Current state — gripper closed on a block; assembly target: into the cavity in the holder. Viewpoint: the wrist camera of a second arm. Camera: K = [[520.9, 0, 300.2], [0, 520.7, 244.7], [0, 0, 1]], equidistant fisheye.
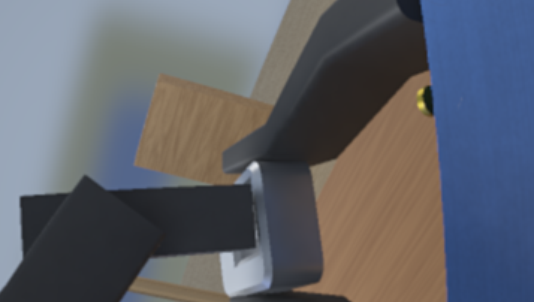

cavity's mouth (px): [241, 225]
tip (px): [241, 220]
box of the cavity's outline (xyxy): [229, 184, 256, 261]
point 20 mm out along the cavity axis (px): [172, 230]
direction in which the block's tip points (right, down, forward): [0.91, -0.07, 0.40]
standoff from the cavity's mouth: 1.9 mm
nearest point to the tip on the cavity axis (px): [235, 225]
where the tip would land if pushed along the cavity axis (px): [247, 220]

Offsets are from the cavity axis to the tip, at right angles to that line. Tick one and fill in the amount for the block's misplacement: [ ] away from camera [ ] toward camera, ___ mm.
Toward camera, 6.7 mm

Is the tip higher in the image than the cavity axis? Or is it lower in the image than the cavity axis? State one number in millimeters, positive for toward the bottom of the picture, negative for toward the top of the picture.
-1.4

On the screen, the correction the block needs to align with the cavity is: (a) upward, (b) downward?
(b) downward

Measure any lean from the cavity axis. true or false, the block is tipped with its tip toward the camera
false

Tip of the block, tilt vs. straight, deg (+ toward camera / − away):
-2°

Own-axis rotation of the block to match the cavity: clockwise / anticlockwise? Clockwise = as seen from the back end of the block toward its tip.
anticlockwise
